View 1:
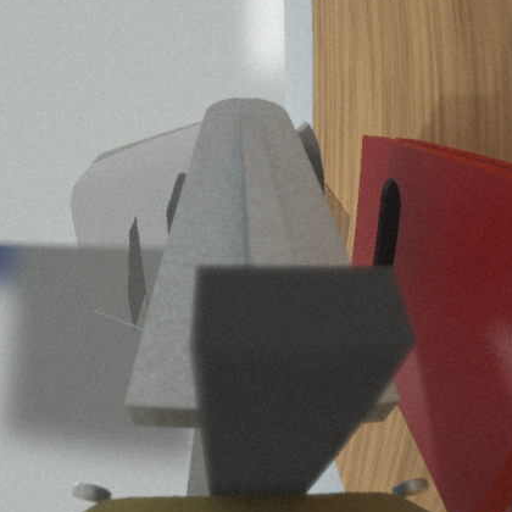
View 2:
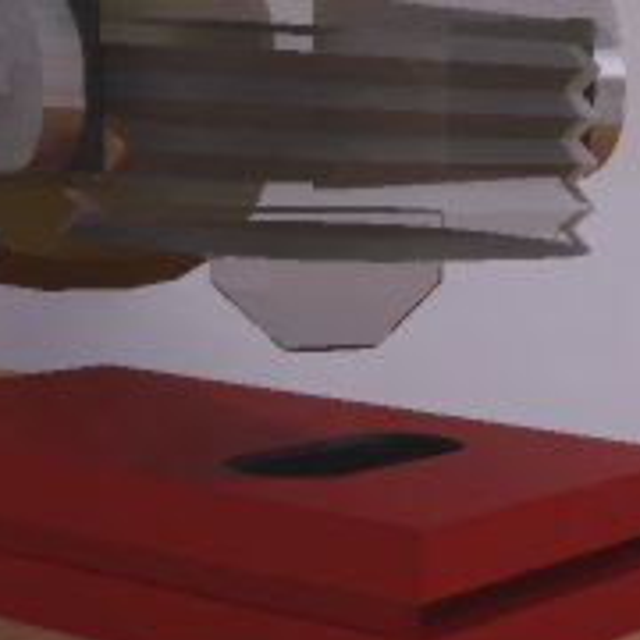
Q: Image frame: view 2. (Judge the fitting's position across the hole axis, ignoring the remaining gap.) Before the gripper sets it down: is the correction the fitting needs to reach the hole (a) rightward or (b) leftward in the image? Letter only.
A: a
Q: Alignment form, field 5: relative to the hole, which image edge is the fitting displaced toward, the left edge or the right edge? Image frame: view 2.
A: Left edge
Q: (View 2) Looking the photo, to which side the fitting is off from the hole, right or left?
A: Left
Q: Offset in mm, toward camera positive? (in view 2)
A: 1 mm
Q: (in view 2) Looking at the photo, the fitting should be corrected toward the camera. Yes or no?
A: No
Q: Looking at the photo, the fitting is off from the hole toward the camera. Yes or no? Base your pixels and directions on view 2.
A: Yes
